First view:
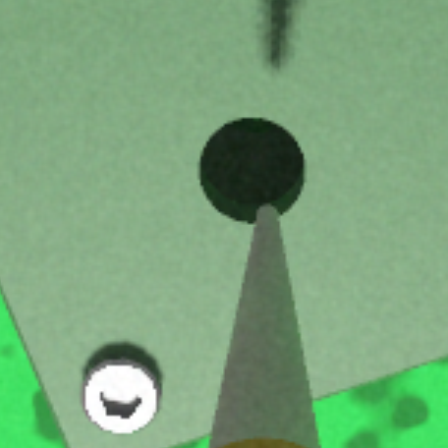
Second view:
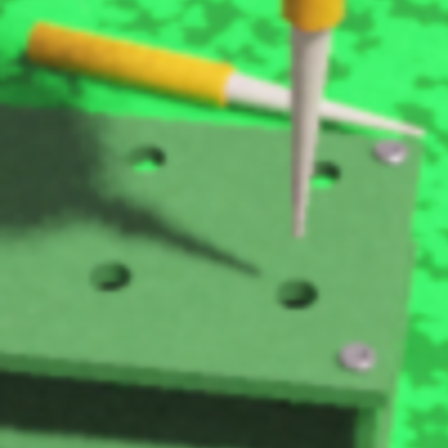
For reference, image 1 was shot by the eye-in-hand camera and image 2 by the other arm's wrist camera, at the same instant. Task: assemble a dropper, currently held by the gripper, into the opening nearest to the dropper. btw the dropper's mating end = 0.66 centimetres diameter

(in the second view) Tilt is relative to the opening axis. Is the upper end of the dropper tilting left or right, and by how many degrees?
Right, 2.4 degrees
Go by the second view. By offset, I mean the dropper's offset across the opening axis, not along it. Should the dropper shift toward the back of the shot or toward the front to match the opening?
Toward the front
